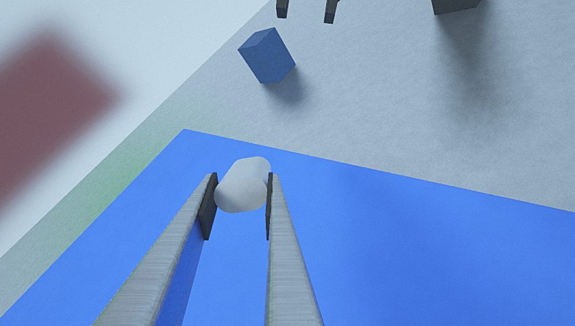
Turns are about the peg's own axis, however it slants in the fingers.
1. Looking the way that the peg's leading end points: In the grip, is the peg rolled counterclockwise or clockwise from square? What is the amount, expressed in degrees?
counterclockwise, 9 degrees
